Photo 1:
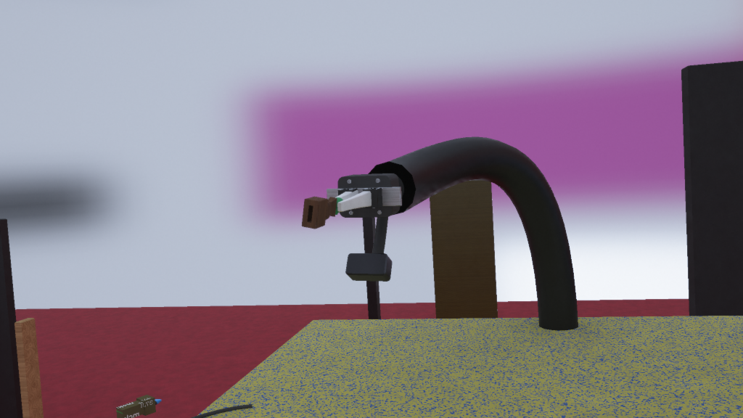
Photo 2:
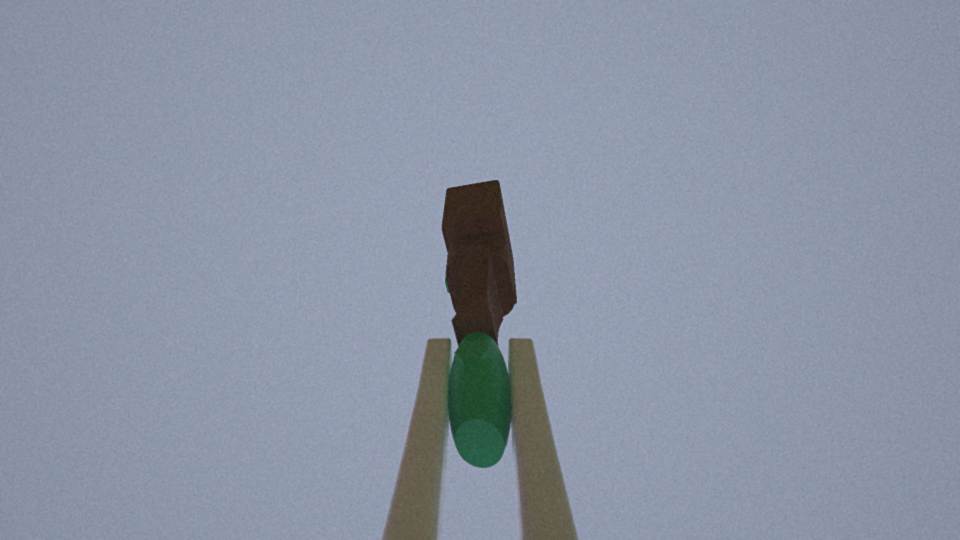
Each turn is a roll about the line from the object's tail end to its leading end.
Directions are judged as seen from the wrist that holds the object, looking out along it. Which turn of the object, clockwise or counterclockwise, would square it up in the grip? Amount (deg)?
11° clockwise

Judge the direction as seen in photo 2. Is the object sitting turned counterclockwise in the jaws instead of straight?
yes

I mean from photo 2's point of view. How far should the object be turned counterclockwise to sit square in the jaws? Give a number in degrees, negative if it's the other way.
-11

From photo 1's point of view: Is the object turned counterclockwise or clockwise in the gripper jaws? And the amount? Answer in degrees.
11° clockwise
